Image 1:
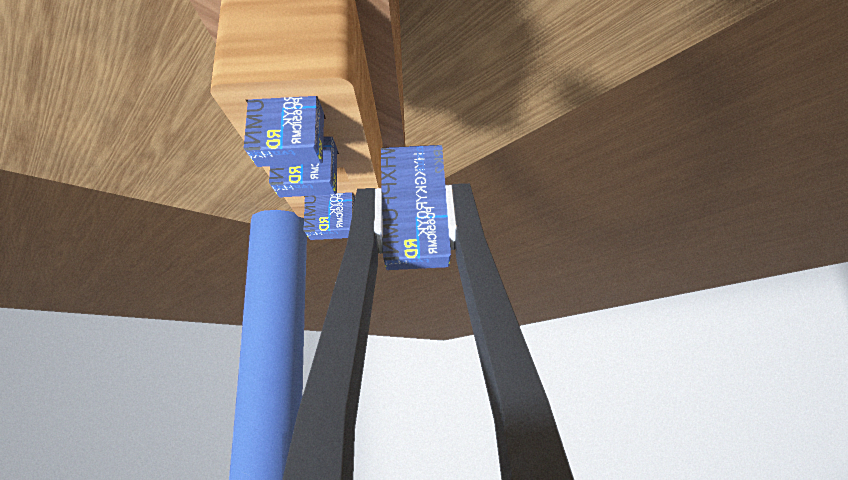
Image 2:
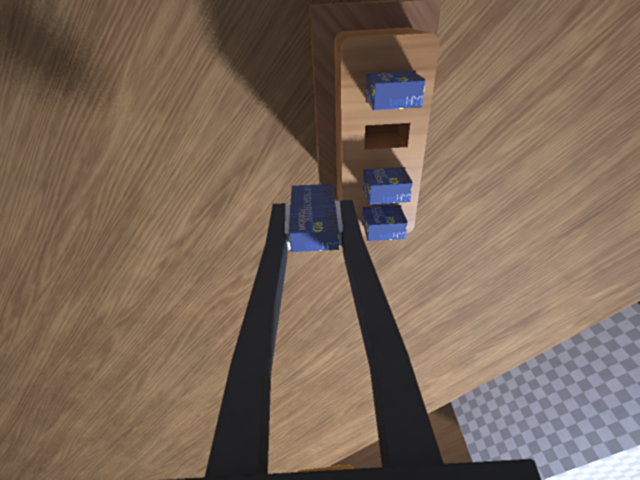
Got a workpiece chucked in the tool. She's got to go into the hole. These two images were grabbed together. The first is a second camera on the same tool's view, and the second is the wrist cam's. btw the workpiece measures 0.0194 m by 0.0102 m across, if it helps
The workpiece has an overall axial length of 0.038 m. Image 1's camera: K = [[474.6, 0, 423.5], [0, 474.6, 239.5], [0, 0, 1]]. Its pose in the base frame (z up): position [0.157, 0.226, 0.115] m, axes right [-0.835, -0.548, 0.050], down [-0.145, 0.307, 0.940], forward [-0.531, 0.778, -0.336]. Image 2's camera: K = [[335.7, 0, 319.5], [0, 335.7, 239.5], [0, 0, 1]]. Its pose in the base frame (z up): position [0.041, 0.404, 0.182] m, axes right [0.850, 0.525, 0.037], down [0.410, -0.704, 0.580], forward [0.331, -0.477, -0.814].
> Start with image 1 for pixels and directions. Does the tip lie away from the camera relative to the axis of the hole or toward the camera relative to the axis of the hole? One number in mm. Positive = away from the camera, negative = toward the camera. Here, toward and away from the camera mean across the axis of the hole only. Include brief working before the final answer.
Image 1: tip at [411, 154], hole at [319, 176]
Image 2: tip at [312, 193], hole at [386, 136]
Let g be the gap along the axis, d the offset away from image 1's camera, and s the offset to the right in image 1
s ≈ 32.0 mm
In image 1 it looks -8.7 mm out along the axis: 0.89 g + 0.46 d - 0.04 s = -8.7
In image 2 it looks 2.8 mm out along the axis: 0.38 g - 0.7 d - 0.61 s = 2.8
Solving: g = 6.4 mm, d = -28.4 mm
Answer: -28.4

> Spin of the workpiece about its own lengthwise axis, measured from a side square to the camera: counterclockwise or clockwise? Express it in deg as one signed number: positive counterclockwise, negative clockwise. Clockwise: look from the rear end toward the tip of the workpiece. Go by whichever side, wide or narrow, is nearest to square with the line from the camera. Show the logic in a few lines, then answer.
Across its tip, its midline runs from [383, 155] to [440, 152]
Square to the camera, that would run from [383, 155] to [440, 152]
So it's rolled about 0°
Answer: 0

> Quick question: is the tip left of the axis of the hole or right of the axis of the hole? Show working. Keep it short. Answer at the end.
Tip at [411, 154], hole at [319, 176]
Gap along the axis ≈ 6.3 mm
Pushed straight in, it lands at [411, 137]
Its miss has a component of 91.3 px right
Scale that way ≈ 2.85 px/mm
Offset = 91.3 / 2.85 = 32.0 mm
Answer: Right

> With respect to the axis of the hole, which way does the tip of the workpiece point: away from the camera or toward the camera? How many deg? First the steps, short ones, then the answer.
If it were straight, the workpiece would be seen about 60° from end-on
It's seen about 58° from end-on
Its rear end leans 60 - 58 = 2° toward the camera, so its tip points away from the camera
Answer: Away, 2°
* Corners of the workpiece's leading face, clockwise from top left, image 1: [382, 147], [440, 144], [439, 160], [384, 162]
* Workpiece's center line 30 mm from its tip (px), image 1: [416, 239]
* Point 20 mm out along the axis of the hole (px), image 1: [318, 225]
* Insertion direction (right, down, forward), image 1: [-0.05, -0.94, 0.34]
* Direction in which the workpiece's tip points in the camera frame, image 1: [-0.05, -0.93, 0.37]
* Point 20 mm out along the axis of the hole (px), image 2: [396, 152]
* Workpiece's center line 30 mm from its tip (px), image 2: [313, 230]
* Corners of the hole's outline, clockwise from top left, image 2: [364, 125], [410, 122], [407, 147], [364, 149]
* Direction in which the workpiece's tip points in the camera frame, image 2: [-0.04, -0.61, 0.79]
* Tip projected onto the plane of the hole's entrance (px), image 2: [312, 187]
